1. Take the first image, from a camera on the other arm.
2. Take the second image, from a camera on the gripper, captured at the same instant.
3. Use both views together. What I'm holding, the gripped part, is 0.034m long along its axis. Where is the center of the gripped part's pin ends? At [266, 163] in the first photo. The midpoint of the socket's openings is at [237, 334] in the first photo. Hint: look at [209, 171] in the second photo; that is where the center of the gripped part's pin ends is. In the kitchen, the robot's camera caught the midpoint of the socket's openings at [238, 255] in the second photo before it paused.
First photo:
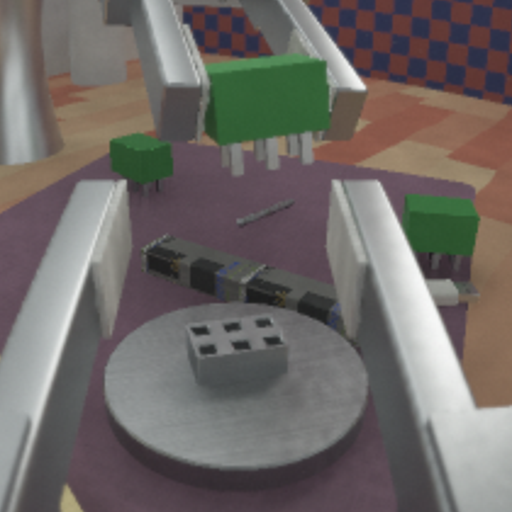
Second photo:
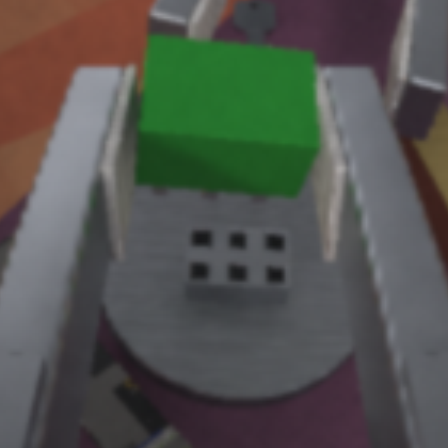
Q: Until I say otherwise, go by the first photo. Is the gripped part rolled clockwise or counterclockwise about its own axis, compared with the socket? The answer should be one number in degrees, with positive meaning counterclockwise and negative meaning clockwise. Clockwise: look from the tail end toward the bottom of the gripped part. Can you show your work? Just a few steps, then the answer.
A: Across its bottom, its midline runs from [227, 170] to [304, 157]
Matched to the socket, that would run from [226, 169] to [304, 157]
So it's rolled about 1° counterclockwise
Answer: 1
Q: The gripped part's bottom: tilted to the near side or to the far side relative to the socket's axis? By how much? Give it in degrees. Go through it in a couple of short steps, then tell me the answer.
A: If it were straight, the gripped part would be seen about 71° from end-on
It's seen about 73° from end-on
Its tail end leans 73 - 71 = 2° to the far side, so its bottom points to the near side
Answer: near side, 2 deg
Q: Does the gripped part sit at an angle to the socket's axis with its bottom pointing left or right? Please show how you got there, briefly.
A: Bottom at [266, 163]
30 mm back along its center line: [259, 75]
If it were straight, that would be at [269, 76]
The difference has a component of 10.2 px left
At about 3.1 px/mm, that's 10.2 / 3.1 = 3.3 mm
Its tail end leans asin(3.3 / 30) = 6° that way, so its bottom points right
Answer: right
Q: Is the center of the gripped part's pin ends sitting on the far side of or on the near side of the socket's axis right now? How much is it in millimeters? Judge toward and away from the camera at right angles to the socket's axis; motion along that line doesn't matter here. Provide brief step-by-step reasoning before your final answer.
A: The first photo: bottom at [266, 163], socket at [237, 334]
The second photo: bottom at [209, 171], socket at [238, 255]
Let g be the gap along the axis, d the offset away from the first photo's camera, and s the offset to the right in the first photo
s ≈ 8.4 mm
In the first photo it looks 57.4 mm out along the axis: 0.82 g + 0.57 d - 0.01 s = 57.4
In the second photo it looks 19.2 mm out along the axis: 0.48 g - 0.86 d + 0.14 s = 19.2
Solving: g = 61.0 mm, d = 13.1 mm
Answer: far side, 13.1 mm
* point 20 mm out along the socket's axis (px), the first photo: [238, 287]
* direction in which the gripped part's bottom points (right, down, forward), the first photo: [0.10, 0.92, 0.38]
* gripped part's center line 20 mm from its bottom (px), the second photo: [221, 126]
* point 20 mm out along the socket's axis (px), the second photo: [244, 223]
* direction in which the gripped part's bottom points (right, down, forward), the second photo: [-0.15, 0.55, 0.82]
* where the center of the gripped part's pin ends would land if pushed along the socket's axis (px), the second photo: [200, 281]
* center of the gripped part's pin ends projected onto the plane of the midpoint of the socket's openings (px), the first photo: [260, 315]
